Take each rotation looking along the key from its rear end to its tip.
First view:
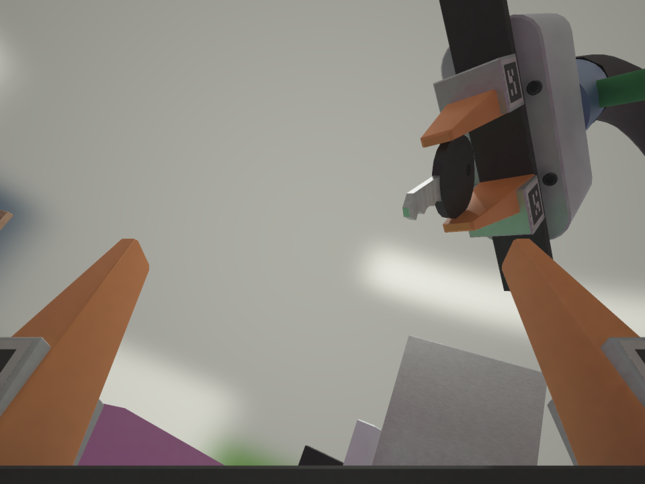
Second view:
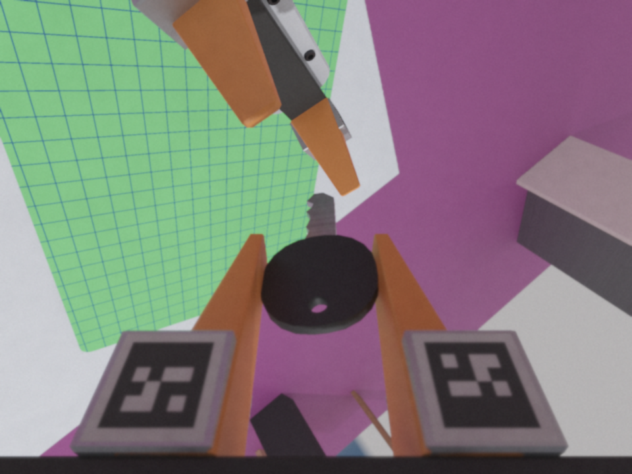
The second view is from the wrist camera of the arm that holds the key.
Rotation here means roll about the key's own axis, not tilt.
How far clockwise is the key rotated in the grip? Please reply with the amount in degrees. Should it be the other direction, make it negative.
-10
